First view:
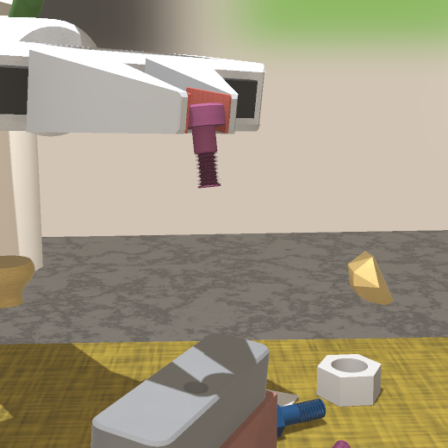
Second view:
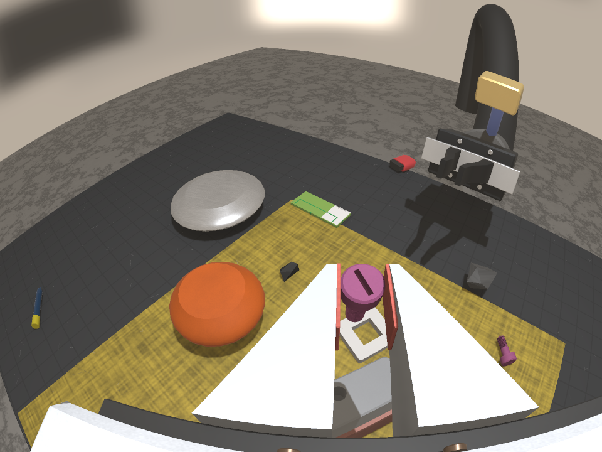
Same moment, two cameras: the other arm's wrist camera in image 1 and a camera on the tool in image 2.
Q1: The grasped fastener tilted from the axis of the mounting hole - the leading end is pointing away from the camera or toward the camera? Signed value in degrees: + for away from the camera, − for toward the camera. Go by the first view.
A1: -10

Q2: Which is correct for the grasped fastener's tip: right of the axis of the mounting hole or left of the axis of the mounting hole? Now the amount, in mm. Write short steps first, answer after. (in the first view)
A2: Leading end at x=209, y=187, mounting hole at x=196, y=387
Gap along the axis ≈ 74.3 mm
Pushed straight in, it lands at x=193, y=394
Its miss has a component of 2.4 px left
Scale that way ≈ 2.83 px/mm
Offset = 2.4 / 2.83 = 0.8 mm
Answer: 0.8 mm left

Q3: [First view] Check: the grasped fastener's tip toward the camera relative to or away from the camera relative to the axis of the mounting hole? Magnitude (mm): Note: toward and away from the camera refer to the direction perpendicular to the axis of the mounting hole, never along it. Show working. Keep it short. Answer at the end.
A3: The first view: leading end at x=209, y=187, mounting hole at x=196, y=387
The second view: leading end at x=354, y=313, mounting hole at x=338, y=393
Let g be the gap along the axis, d the offset away from the first view's camera, and s the offset to the right in the first view
s ≈ -0.8 mm
In the first view it looks 64.1 mm out along the axis: 0.9 g + 0.44 d = 64.1
In the second view it looks 32.4 mm out along the axis: 0.38 g - 0.77 d + 0.51 s = 32.4
Solving: g = 74.2 mm, d = -6.0 mm
Answer: 6.0 mm toward
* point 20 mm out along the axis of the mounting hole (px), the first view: x=200, y=334
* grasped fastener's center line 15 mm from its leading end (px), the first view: x=204, y=142
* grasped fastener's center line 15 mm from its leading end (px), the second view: x=359, y=297
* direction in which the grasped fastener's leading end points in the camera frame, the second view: [0.04, 0.62, 0.78]
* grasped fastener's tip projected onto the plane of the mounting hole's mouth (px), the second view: x=345, y=387

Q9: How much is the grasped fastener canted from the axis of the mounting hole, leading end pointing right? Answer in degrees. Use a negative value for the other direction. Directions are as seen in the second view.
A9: -4

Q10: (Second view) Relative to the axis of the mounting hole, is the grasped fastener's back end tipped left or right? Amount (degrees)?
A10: 4 deg right
